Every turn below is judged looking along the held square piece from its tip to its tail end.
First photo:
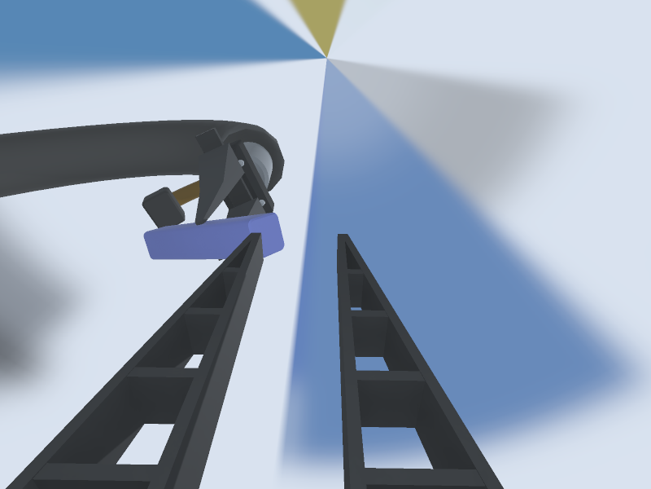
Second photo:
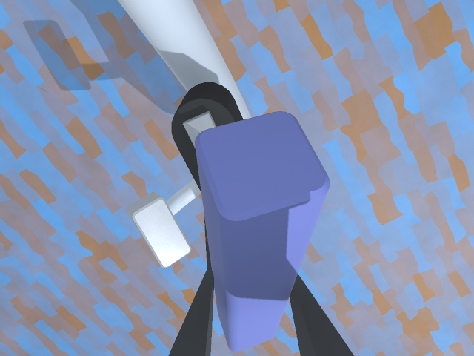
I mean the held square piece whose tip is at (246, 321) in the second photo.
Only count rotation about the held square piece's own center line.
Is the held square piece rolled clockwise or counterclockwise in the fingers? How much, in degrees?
clockwise, 18 deg
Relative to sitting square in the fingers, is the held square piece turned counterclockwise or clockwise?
clockwise
